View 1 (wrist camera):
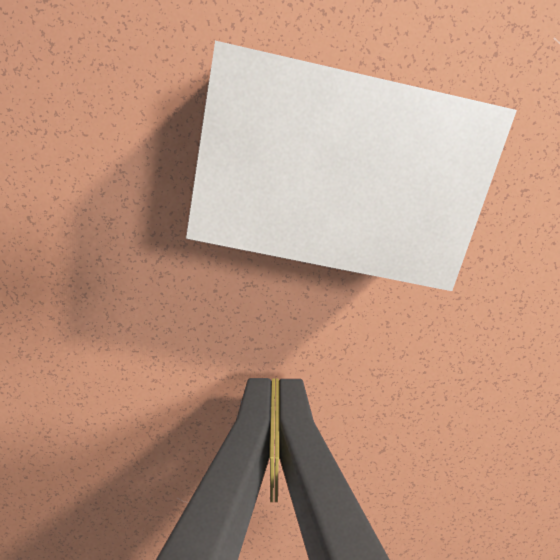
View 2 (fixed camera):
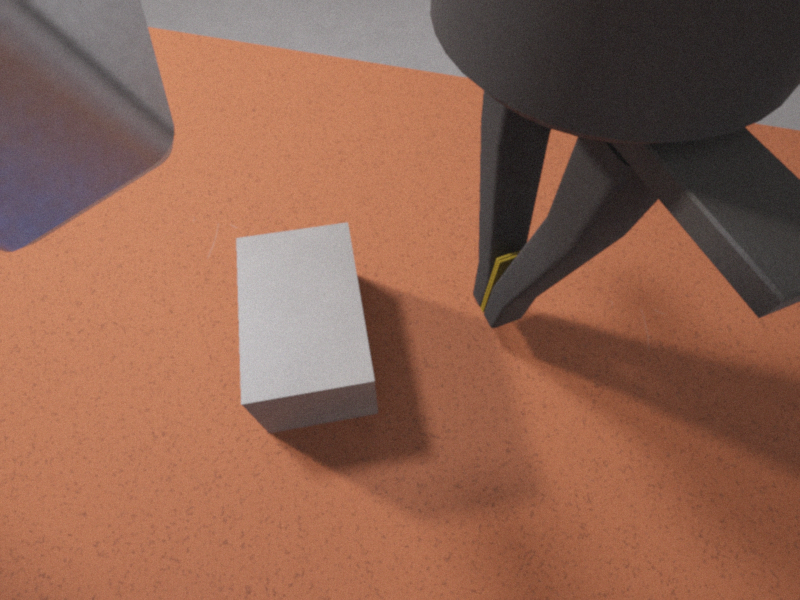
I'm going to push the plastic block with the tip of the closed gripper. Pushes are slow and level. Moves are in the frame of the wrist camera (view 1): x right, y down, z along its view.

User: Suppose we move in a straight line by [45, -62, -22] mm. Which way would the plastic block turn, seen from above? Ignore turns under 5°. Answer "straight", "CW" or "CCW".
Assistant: CCW

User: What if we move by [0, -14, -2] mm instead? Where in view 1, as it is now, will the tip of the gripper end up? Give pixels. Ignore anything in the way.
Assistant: [275, 353]

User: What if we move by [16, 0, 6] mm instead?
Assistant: [323, 392]

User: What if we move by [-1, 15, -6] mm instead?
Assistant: [271, 450]

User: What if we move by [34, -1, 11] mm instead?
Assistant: [374, 385]
